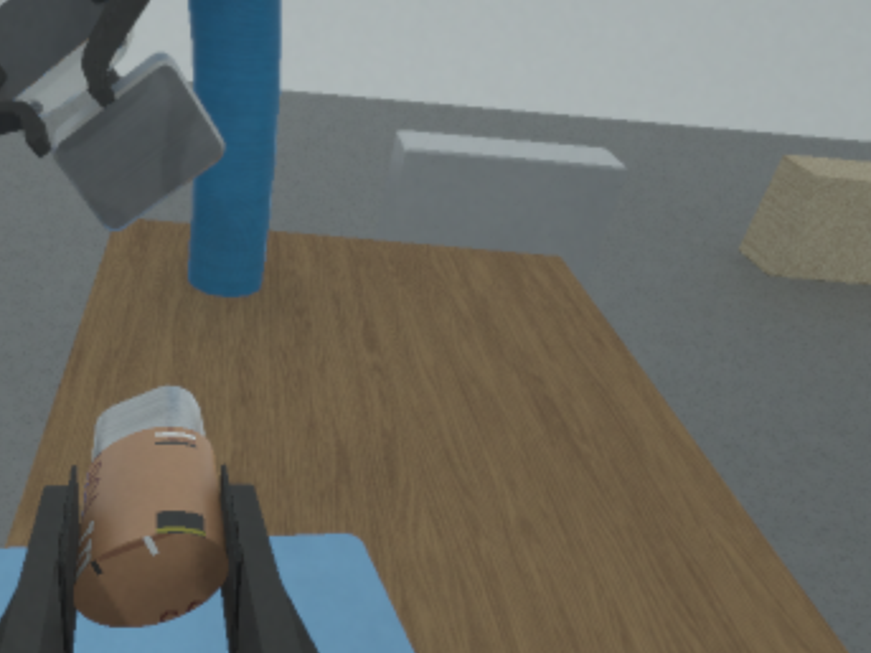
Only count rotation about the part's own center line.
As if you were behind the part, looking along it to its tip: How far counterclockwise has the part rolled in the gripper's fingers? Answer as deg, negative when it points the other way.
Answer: 24
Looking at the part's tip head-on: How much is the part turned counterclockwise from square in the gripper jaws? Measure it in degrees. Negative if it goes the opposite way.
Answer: -24
